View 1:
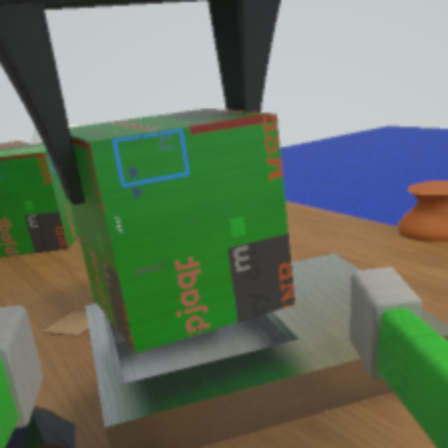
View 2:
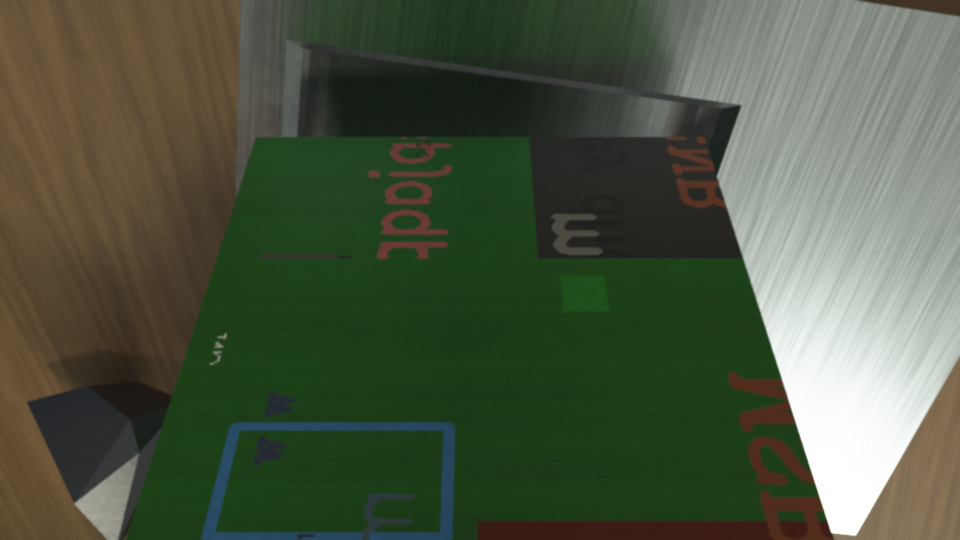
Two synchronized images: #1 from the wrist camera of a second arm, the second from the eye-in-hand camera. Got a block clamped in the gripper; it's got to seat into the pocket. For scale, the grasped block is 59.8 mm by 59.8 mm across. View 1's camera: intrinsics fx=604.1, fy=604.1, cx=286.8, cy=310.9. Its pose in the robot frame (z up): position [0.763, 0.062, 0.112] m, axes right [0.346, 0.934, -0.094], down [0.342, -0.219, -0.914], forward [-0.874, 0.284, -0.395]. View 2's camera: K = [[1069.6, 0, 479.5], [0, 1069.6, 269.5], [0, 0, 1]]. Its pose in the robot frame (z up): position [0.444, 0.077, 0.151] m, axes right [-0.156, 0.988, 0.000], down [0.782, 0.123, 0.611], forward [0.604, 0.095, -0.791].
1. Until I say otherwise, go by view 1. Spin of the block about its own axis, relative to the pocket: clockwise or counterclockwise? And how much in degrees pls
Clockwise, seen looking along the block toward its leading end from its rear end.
counterclockwise, 9°
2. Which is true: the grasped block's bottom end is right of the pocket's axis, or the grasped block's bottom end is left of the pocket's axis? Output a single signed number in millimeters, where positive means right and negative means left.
0.1
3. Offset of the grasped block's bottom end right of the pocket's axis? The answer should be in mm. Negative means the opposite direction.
0.1
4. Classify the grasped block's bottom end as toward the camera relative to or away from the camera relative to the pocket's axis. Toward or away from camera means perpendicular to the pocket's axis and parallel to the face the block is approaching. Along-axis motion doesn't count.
toward
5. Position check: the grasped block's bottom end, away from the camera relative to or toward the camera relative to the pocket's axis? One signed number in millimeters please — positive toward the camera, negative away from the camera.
1.7
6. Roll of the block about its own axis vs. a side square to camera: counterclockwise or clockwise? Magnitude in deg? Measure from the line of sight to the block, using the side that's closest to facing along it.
counterclockwise, 17°
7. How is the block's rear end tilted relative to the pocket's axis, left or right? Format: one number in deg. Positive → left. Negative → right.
0
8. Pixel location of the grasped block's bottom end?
[189, 302]
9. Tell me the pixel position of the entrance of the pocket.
[193, 326]
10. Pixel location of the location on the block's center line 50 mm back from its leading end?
[167, 171]
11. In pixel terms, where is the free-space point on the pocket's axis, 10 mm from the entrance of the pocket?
[189, 303]
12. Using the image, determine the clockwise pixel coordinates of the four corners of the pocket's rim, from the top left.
[108, 317], [244, 287], [292, 338], [124, 380]
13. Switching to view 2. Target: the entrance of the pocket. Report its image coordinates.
[482, 255]
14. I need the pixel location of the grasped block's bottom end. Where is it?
[479, 308]
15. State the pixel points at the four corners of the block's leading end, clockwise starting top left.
[256, 136], [703, 136], [658, 445], [301, 445]
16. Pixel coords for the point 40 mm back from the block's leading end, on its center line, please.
[479, 519]
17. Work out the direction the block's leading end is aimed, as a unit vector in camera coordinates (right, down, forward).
[0.00, -0.61, 0.79]
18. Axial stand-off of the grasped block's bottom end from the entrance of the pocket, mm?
10.9 mm
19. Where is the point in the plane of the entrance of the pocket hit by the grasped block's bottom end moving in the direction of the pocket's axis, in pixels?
[479, 264]
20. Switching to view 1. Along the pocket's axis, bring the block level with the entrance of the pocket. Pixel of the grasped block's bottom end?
[194, 328]
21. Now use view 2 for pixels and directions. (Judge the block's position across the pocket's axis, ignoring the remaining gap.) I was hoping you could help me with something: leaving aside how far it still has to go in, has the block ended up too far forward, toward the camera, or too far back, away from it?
back
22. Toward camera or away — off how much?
1.7 mm away from the camera.
